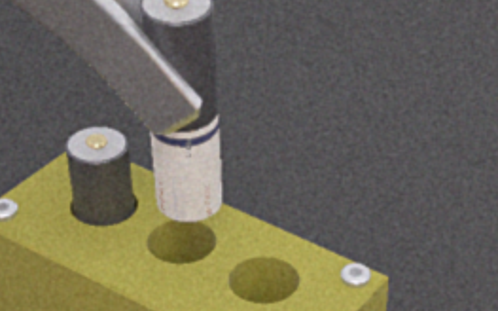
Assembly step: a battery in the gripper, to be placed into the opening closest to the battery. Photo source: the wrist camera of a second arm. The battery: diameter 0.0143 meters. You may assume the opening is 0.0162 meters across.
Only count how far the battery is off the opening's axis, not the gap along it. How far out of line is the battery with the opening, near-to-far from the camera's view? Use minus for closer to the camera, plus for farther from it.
-3 mm
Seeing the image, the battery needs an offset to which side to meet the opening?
The left
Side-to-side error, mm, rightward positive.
2 mm
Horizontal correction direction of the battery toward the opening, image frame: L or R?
L
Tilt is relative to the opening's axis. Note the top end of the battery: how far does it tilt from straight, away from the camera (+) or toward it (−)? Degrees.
-2.9°
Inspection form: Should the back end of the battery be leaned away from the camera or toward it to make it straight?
The back end should be leaned 2.9° away from the camera.
